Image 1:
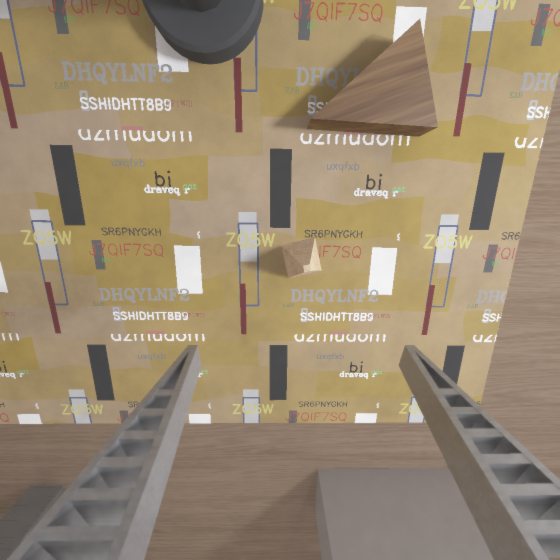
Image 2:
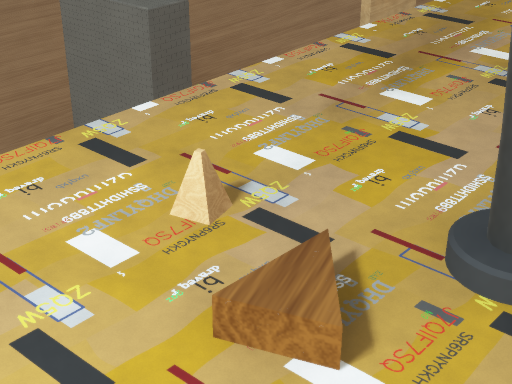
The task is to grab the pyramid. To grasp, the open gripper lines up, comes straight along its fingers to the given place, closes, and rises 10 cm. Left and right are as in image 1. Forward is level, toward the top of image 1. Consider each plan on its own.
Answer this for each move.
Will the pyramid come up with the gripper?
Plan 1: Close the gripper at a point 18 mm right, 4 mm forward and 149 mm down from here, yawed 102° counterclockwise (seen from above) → Yes
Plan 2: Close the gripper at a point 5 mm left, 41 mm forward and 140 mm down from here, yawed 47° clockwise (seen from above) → No
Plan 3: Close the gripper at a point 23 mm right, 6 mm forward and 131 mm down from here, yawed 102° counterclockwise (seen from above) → Yes
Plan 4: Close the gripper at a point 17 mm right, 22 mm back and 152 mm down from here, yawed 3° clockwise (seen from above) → No
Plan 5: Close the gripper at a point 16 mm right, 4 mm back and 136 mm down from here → No
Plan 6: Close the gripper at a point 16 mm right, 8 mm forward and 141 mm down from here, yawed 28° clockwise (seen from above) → Yes
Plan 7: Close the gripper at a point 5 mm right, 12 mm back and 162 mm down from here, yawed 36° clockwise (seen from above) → No
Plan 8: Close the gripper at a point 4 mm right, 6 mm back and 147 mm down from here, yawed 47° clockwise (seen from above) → No
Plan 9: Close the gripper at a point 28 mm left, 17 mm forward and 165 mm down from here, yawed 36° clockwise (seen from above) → No
